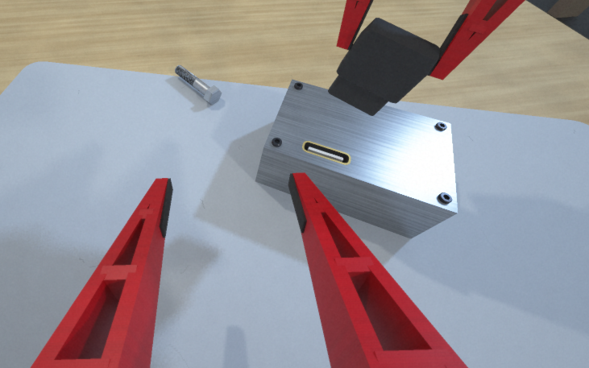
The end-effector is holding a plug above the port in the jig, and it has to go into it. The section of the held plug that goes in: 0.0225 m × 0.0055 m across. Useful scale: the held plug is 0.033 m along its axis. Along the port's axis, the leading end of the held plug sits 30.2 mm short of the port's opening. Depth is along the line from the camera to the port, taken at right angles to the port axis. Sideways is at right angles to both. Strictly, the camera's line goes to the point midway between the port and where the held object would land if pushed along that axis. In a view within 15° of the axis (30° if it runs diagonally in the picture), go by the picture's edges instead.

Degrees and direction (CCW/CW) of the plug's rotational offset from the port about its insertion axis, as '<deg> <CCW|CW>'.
7 CW
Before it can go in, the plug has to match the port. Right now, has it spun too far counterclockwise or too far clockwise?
clockwise
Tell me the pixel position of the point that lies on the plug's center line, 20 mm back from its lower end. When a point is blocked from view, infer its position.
(381, 66)
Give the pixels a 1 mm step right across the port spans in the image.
2.0
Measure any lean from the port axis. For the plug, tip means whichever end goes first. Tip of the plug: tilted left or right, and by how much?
Left by 10°
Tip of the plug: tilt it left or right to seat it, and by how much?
Right by 10°
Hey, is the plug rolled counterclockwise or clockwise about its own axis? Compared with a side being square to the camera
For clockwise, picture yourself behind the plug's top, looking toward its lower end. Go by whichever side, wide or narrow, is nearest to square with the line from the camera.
counterclockwise
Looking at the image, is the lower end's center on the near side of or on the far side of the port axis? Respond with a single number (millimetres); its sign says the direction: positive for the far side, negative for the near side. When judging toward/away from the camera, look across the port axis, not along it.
+6.7
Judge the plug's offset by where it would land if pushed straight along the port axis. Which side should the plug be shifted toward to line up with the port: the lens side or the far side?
the lens side
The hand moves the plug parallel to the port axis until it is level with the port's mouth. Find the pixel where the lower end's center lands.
(328, 142)
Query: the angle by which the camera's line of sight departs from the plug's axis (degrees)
53
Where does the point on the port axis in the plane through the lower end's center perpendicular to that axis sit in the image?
(349, 111)
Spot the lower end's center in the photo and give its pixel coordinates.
(351, 101)
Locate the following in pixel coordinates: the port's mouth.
(326, 152)
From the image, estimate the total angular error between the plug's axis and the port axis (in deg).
10
